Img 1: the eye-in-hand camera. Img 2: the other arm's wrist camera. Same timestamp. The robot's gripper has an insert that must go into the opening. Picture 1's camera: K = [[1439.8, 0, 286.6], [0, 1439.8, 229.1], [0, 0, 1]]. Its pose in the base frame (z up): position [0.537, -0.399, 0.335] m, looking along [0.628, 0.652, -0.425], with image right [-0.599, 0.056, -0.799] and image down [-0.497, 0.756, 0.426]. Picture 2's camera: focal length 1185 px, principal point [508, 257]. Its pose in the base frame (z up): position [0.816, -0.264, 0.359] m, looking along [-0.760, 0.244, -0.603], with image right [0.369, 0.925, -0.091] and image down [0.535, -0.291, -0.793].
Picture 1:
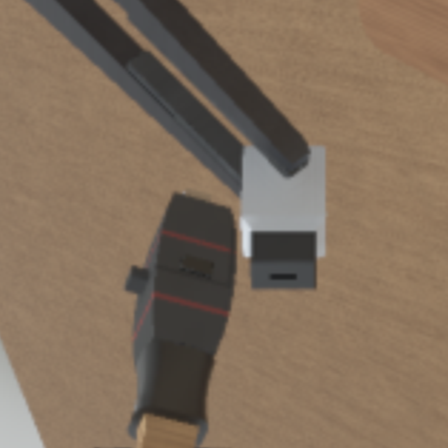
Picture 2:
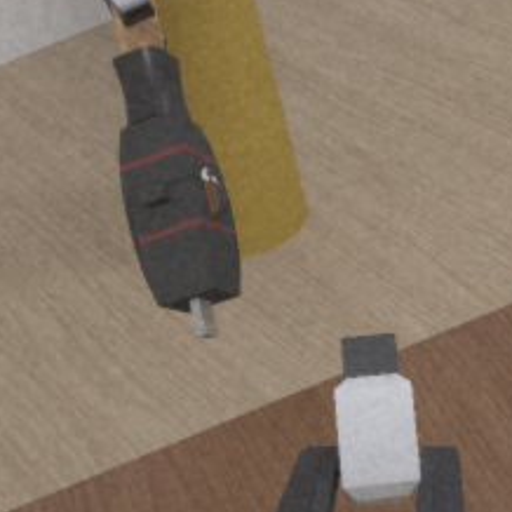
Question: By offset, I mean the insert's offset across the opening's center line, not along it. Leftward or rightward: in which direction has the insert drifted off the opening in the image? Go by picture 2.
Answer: Leftward

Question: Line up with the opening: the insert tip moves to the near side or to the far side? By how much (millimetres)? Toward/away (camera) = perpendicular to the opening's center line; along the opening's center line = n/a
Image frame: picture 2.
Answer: 11.2 mm to the far side

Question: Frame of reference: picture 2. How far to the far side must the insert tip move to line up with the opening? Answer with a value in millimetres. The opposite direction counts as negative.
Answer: +11.2

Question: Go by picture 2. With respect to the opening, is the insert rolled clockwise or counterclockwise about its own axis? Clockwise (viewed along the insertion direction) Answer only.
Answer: clockwise
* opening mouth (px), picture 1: [283, 277]
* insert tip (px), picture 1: [197, 194]
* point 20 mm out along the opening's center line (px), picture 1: [281, 387]
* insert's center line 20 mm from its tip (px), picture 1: [184, 295]
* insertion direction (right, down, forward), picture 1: [0.01, -0.81, 0.58]
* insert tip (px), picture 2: [208, 336]
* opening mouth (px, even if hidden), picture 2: [367, 342]
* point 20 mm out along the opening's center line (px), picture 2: [356, 218]
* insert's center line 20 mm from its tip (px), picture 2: [178, 204]
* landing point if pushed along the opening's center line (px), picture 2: [208, 338]
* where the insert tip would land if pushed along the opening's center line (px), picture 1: [197, 191]

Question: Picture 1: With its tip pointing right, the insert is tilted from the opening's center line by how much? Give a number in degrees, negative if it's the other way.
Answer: +2

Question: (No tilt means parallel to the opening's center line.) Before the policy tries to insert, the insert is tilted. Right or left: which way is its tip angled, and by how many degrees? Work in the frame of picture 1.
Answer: Right, 2 degrees
